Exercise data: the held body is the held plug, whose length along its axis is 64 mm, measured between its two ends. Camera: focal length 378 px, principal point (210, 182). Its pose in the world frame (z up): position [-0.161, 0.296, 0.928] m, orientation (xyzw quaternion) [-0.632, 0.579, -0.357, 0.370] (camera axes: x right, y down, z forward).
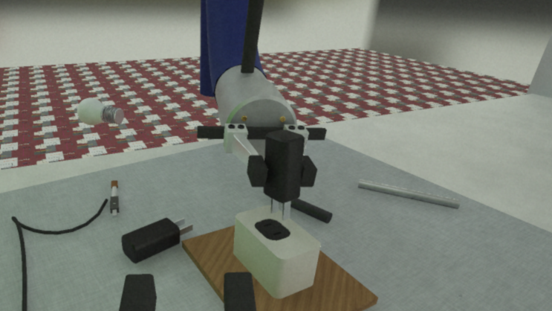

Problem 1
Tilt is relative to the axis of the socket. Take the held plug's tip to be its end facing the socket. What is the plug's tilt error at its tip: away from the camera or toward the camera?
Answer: The tip is off by 4° toward the camera.
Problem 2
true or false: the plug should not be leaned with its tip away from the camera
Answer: false
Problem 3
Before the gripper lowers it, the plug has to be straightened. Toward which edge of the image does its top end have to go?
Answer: Right
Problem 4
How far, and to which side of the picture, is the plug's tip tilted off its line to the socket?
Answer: 3° to the right
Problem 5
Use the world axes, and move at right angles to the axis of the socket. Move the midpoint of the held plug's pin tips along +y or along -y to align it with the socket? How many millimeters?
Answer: 5 mm +y
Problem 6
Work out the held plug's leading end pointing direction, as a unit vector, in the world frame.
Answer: [-0.07, -0.05, -1.00]
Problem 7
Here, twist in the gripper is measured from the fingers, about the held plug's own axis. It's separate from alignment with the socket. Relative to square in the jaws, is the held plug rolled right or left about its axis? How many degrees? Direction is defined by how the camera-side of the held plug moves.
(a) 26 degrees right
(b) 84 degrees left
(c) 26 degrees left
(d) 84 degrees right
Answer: a
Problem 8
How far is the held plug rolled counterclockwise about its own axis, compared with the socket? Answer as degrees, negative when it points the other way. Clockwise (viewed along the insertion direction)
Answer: +4
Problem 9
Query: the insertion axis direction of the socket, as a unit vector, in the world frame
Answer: [0.00, 0.00, -1.00]
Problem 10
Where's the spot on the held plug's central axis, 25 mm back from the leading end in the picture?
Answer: (281, 185)
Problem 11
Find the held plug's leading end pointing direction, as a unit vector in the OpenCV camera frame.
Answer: [0.02, 0.91, 0.40]
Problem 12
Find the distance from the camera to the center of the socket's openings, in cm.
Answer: 29.8 cm
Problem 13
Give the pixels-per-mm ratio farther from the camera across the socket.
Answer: 0.7
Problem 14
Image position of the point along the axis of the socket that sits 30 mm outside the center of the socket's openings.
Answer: (276, 195)
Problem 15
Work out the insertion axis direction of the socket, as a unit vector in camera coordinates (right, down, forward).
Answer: [-0.02, 0.88, 0.47]
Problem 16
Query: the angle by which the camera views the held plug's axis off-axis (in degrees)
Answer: 61
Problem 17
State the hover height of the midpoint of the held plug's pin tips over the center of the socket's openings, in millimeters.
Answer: 13
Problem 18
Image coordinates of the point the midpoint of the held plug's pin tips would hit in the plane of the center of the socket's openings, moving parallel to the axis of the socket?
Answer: (278, 229)
